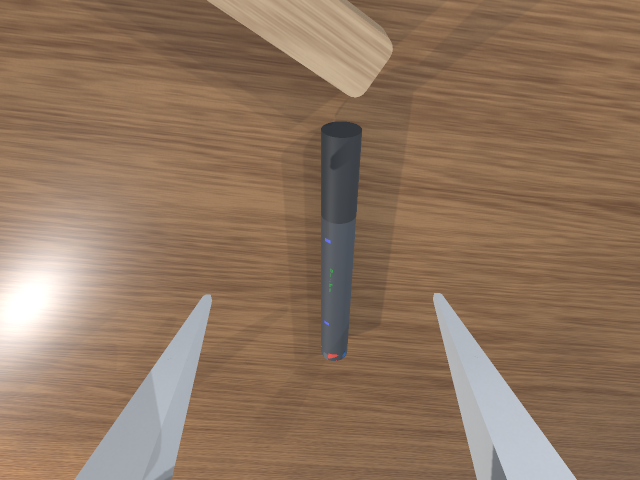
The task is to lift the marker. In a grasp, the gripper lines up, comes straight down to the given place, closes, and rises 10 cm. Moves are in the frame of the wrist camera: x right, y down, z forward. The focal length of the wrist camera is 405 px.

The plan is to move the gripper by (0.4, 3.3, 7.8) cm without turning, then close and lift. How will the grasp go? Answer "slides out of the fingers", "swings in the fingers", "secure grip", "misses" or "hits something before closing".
secure grip

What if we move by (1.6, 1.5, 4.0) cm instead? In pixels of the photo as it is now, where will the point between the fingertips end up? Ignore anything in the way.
(353, 314)

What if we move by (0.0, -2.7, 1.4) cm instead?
(322, 230)

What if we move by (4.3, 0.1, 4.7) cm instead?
(404, 286)

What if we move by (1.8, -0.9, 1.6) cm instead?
(362, 270)

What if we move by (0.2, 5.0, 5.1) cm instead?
(324, 378)

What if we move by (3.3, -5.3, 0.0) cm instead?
(404, 163)
